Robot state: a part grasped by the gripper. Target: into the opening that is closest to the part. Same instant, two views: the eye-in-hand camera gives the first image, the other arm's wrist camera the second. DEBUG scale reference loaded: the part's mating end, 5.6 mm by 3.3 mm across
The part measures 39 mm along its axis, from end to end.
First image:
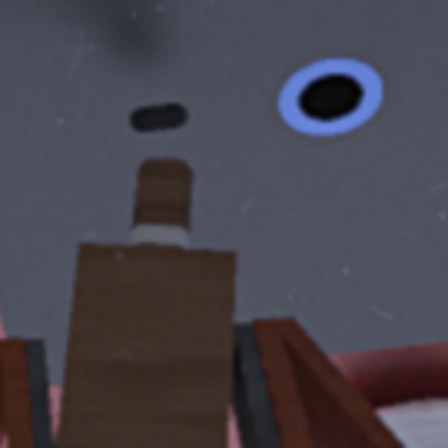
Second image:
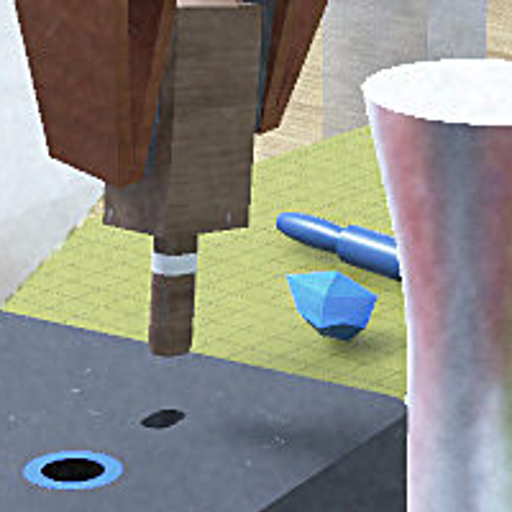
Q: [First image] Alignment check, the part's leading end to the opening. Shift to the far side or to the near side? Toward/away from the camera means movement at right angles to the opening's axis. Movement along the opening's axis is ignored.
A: far side
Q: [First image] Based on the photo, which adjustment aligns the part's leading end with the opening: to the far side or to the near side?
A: far side
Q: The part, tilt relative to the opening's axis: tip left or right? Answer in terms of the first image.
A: right
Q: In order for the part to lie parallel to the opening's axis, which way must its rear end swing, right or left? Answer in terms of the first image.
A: right
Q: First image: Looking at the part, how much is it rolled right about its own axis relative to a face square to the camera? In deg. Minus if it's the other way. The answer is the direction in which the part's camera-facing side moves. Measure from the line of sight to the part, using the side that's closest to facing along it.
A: -2
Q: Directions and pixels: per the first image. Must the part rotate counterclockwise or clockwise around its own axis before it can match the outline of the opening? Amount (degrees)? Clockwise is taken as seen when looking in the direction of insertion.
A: 5° counterclockwise
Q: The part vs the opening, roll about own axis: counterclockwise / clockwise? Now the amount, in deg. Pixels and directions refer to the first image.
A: 5° clockwise
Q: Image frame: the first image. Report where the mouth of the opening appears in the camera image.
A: [158, 118]
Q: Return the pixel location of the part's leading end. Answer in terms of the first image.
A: [165, 167]
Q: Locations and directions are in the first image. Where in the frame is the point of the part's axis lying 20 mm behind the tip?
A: [153, 324]
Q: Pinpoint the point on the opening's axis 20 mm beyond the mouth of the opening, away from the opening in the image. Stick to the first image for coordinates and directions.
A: [177, 264]
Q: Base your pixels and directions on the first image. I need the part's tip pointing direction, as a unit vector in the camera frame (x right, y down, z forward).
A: [0.07, -0.79, 0.61]
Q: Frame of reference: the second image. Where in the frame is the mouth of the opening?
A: [163, 419]
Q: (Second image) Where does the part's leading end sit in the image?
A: [169, 352]
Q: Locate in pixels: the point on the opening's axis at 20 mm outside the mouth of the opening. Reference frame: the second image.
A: [156, 250]
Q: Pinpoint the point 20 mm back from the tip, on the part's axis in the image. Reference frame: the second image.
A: [179, 174]
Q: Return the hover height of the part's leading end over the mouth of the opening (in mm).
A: 8.3
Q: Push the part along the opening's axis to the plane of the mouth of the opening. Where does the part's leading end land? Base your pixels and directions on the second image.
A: [172, 421]
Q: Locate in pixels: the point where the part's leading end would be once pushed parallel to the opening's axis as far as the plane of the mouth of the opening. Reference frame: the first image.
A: [158, 109]
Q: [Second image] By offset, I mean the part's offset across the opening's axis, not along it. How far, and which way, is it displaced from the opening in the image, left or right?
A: 1.0 mm right
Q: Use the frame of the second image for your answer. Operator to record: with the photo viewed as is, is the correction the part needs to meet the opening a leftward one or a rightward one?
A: Leftward
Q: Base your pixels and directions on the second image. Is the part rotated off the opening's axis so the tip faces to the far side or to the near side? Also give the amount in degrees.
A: 7° to the near side
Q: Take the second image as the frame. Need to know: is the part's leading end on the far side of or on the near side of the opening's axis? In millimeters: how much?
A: 0.7 mm to the near side
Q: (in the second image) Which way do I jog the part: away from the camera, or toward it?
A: away
